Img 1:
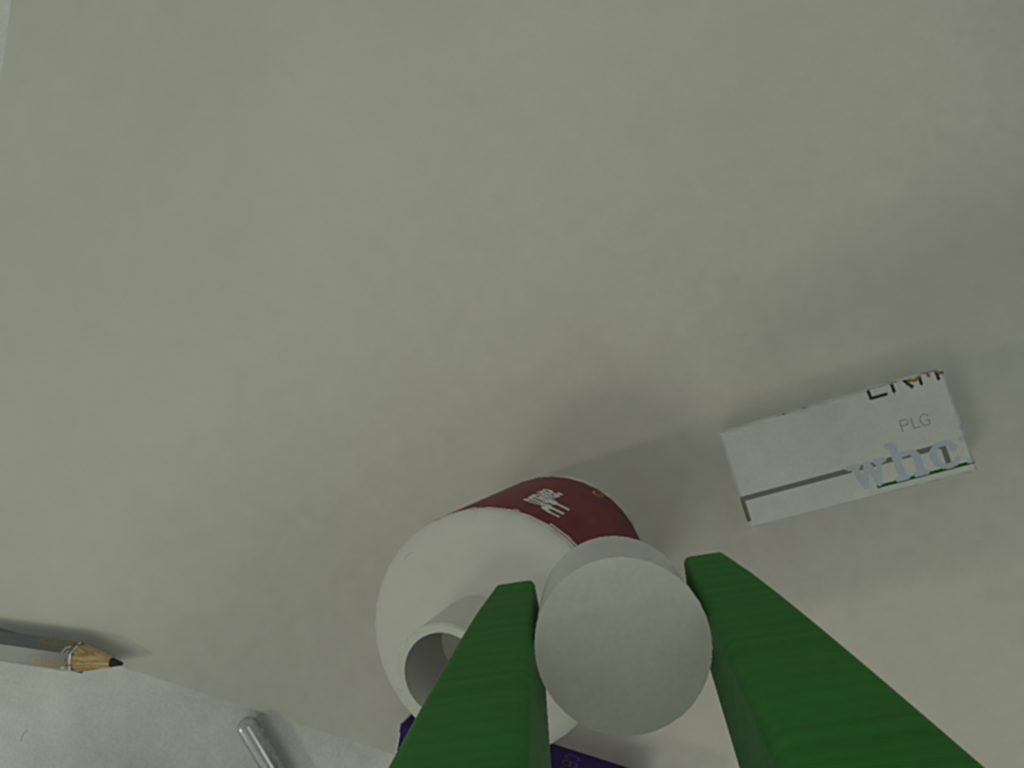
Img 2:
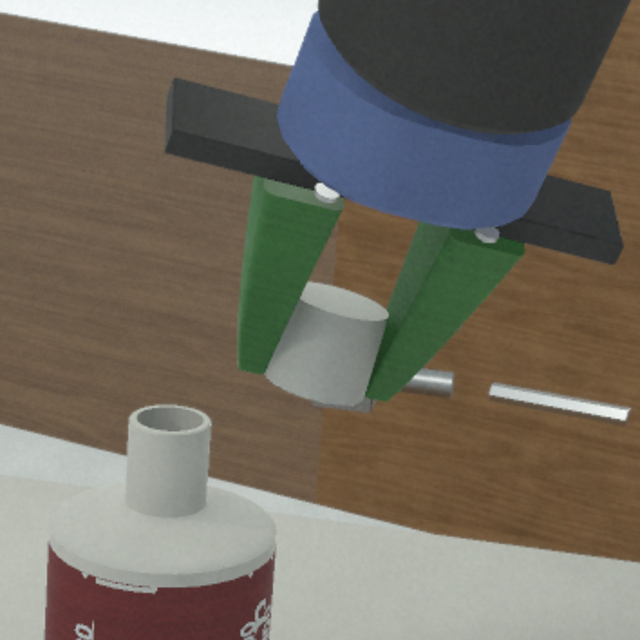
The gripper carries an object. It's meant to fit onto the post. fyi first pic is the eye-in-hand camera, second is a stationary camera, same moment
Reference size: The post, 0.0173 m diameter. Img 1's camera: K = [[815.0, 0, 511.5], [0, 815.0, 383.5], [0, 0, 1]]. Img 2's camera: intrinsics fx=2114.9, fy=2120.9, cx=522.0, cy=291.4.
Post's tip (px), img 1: [443, 674]
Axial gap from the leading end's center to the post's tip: 5 mm
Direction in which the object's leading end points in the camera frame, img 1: [0.07, 0.05, 1.00]
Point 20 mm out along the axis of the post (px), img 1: [394, 721]
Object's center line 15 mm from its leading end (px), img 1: [620, 636]
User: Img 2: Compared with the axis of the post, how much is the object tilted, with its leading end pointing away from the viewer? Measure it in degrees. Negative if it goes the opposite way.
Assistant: -2
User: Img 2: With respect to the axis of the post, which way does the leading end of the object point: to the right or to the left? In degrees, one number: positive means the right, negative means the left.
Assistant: -12
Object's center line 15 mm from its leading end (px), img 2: [332, 322]
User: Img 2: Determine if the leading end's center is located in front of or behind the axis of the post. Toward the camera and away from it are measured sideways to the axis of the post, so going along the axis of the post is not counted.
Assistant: Behind
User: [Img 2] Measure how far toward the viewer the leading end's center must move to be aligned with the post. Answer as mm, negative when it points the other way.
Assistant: 13
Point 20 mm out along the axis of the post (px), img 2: [175, 329]
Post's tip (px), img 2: [170, 418]
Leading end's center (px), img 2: [313, 385]
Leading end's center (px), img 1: [614, 610]
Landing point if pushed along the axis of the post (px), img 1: [619, 602]
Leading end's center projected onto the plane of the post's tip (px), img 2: [312, 405]
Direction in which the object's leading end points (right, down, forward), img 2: [-0.30, 0.93, 0.22]
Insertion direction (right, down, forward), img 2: [-0.10, 0.95, 0.29]
